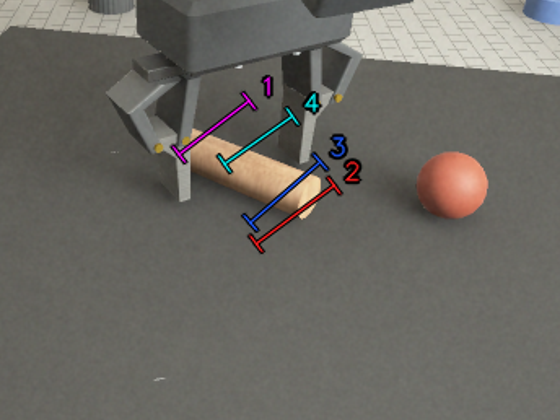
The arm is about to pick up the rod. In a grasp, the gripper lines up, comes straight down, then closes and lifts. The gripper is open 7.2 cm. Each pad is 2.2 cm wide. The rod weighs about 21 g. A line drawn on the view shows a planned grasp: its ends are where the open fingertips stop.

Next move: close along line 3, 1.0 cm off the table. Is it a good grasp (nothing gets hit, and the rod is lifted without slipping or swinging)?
Yes.
